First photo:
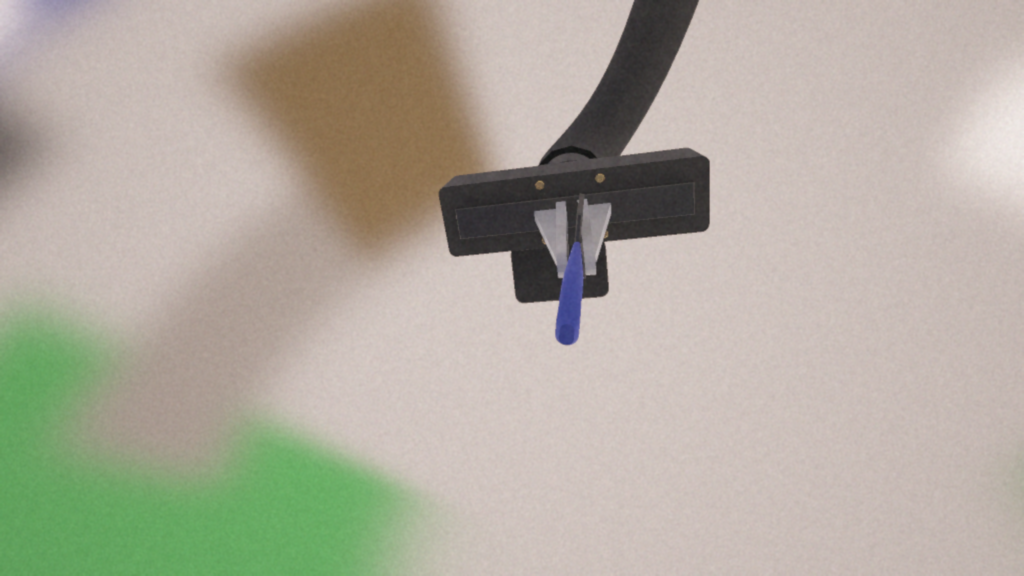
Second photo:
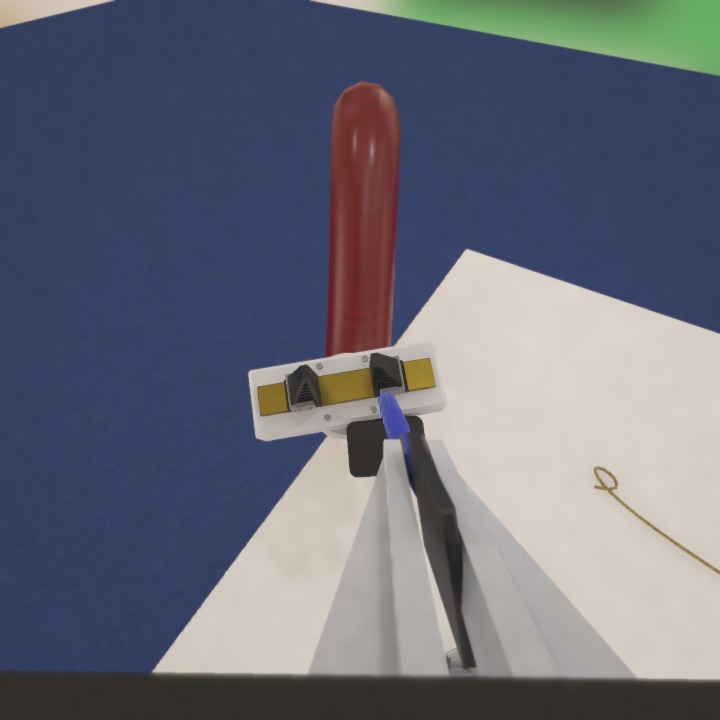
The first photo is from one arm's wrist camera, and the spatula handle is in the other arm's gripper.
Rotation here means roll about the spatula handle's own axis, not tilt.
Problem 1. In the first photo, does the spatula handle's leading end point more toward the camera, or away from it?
Toward

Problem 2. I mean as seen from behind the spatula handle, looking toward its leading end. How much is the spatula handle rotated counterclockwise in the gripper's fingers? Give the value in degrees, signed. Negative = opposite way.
+10

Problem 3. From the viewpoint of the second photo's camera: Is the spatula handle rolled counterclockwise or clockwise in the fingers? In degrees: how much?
Counterclockwise, 10°
